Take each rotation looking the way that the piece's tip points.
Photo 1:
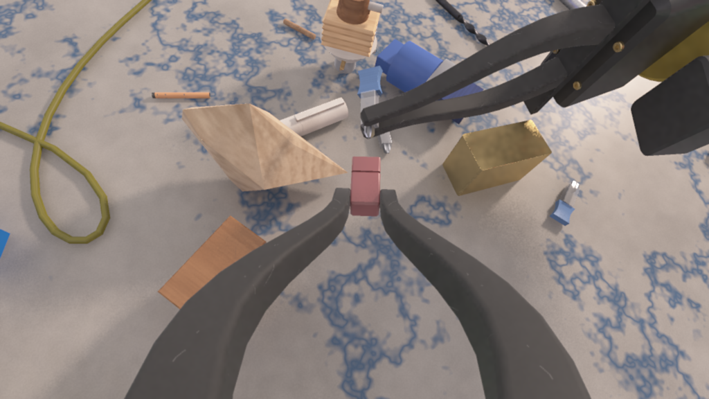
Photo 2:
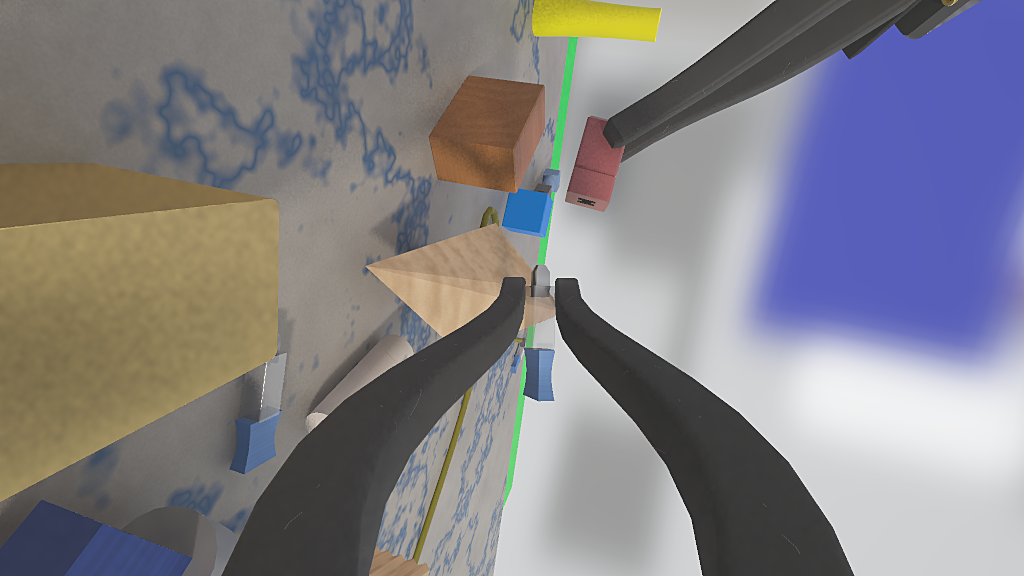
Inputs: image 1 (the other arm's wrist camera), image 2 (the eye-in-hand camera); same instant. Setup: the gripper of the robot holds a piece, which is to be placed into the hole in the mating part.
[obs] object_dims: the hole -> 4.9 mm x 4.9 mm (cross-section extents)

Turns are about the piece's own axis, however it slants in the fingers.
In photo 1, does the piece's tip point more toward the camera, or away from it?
Toward
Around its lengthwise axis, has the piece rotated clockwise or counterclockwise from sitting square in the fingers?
Clockwise
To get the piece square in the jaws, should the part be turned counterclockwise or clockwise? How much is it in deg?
Counterclockwise, 21.9 degrees
